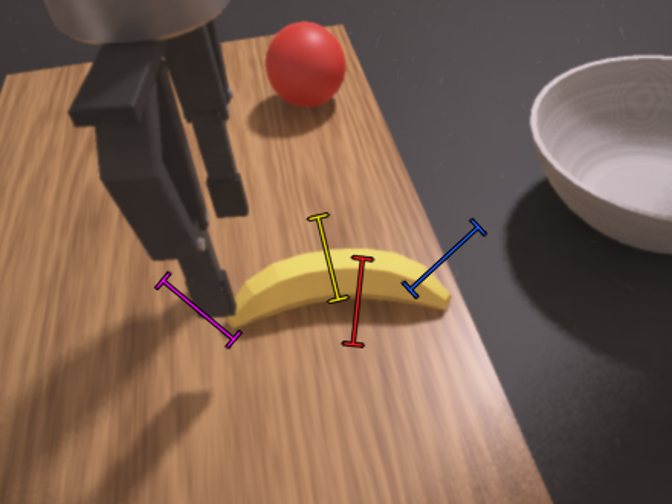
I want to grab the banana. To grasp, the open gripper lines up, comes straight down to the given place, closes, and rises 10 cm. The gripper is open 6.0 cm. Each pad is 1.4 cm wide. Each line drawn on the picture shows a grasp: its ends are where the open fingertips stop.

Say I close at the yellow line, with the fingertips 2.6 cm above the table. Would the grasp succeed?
No.
